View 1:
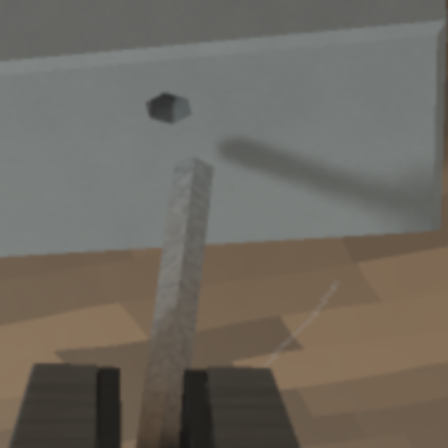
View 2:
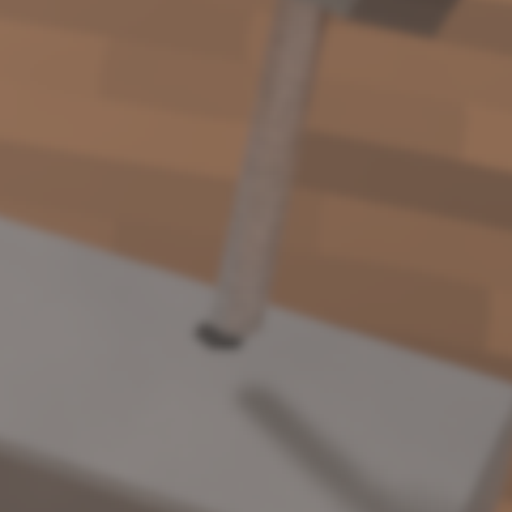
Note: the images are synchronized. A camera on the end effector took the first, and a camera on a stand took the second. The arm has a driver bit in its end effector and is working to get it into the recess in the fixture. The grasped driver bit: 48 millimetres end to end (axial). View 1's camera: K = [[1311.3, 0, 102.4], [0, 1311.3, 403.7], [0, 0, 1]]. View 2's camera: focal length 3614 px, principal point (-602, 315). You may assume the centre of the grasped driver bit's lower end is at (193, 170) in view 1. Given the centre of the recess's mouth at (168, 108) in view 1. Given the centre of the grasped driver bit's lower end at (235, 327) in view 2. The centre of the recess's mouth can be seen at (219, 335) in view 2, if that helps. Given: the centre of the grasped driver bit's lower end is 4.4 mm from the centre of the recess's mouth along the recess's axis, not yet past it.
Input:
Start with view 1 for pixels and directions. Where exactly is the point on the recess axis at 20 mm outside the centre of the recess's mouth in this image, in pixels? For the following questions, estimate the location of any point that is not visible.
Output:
(158, 288)

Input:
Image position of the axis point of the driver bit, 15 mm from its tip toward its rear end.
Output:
(177, 294)

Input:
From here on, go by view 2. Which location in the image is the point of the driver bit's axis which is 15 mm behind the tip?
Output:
(268, 170)

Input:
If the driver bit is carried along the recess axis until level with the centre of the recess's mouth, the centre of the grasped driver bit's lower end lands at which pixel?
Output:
(225, 367)

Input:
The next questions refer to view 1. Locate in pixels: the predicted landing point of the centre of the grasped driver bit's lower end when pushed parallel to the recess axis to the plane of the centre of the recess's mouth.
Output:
(194, 134)

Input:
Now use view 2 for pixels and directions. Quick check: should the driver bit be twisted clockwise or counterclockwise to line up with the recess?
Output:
counterclockwise

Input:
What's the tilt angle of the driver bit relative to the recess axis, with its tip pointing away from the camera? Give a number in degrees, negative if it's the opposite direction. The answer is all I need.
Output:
-6.9

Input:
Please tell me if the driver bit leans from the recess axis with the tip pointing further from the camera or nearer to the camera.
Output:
Nearer

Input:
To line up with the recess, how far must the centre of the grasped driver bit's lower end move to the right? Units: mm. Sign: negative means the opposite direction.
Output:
-1.1

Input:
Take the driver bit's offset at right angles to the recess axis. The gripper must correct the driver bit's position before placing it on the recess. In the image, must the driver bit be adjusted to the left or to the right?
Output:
To the left

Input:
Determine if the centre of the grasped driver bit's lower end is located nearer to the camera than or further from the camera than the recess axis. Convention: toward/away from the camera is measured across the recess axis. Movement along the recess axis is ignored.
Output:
Nearer
